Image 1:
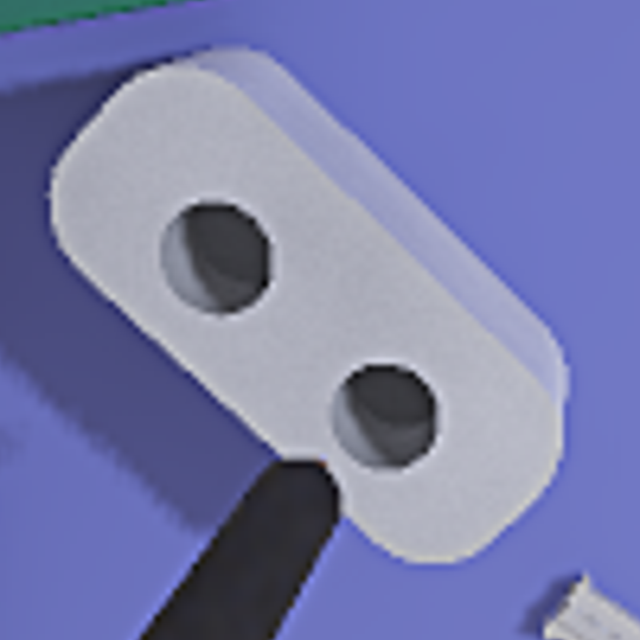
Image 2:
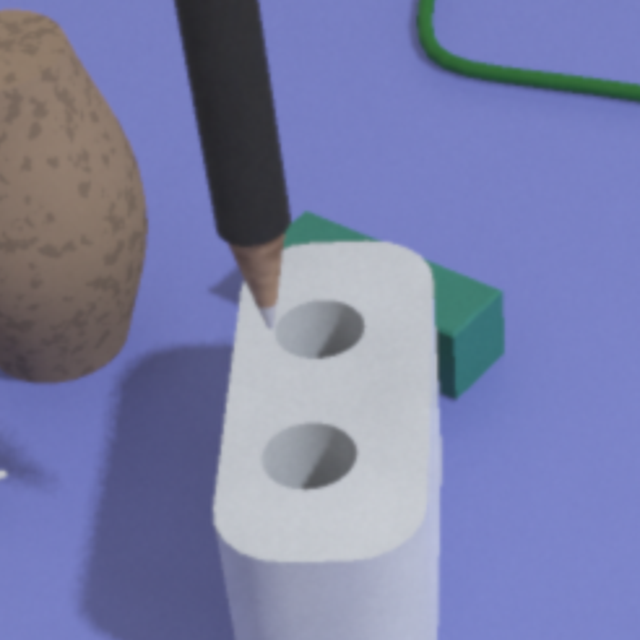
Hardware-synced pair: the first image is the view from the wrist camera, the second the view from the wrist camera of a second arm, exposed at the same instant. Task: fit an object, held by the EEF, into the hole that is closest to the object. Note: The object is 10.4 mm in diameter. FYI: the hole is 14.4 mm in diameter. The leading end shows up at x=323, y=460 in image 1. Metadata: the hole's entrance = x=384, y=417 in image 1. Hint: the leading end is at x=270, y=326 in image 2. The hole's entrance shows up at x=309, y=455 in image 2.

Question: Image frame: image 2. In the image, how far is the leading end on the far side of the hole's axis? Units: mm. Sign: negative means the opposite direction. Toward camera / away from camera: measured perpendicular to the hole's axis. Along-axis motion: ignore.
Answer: 4
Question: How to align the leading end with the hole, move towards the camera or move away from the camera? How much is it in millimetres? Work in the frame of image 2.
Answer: 4 mm towards
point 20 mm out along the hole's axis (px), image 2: x=297, y=353
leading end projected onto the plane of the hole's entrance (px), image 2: x=285, y=439
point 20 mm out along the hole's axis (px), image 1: x=369, y=455
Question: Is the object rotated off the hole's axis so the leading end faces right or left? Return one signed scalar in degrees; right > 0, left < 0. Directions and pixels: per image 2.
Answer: 2
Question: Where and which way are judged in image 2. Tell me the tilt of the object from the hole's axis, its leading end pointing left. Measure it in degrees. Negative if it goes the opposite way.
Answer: -2
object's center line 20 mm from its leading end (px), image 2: x=251, y=209
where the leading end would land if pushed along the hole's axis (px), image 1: x=344, y=418
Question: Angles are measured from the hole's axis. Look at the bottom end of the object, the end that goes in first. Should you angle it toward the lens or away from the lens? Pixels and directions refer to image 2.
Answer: away
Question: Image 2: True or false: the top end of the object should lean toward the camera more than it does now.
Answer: True
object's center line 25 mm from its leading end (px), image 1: x=285, y=519
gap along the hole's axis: 22 mm
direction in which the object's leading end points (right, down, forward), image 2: [0.15, 0.68, 0.72]
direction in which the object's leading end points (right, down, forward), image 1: [0.02, -0.37, 0.93]
